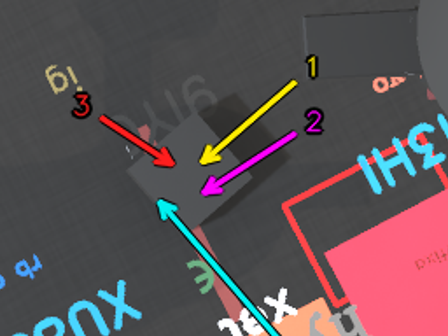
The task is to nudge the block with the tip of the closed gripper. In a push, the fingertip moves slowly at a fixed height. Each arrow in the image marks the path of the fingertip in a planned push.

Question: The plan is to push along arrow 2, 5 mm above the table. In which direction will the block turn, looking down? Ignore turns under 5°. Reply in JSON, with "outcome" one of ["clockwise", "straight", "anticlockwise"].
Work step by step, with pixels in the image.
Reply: The push goes from (294, 134) to (204, 192).
In the image, it goes mostly left.
The center of mass is at (188, 174).
The push's line passes below the center of mass.
Pushing left, below the center of mass, turns it clockwise.
Answer: {"outcome": "clockwise"}
